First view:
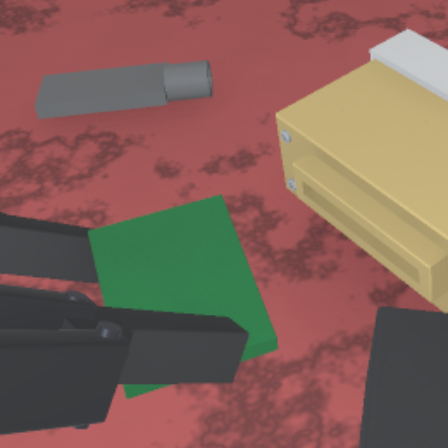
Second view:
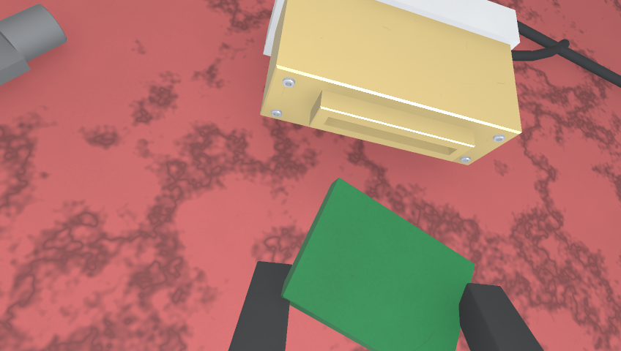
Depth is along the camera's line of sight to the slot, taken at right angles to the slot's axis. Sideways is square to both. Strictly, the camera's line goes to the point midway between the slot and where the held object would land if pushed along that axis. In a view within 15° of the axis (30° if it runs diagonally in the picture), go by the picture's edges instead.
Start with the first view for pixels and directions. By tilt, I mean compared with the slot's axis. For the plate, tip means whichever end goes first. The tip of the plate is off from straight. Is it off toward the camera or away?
toward
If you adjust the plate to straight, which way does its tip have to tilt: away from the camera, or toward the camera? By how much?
Away from the camera, 11 degrees
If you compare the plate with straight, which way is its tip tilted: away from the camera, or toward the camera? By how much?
Toward the camera, 11 degrees
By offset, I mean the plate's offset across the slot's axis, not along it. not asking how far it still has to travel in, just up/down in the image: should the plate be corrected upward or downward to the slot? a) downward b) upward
a
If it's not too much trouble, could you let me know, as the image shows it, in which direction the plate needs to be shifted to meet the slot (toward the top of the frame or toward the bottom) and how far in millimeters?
Toward the bottom of the frame, 7.6 mm
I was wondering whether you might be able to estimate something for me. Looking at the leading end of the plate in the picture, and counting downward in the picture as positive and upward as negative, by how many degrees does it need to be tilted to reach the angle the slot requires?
-16°
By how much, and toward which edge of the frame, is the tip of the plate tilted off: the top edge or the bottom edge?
16° toward the bottom edge
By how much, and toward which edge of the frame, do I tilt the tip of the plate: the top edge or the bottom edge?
16° toward the top edge
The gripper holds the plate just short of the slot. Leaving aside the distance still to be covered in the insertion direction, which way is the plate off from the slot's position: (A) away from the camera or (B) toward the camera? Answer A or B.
B
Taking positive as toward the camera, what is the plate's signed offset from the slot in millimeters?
+7.9 mm
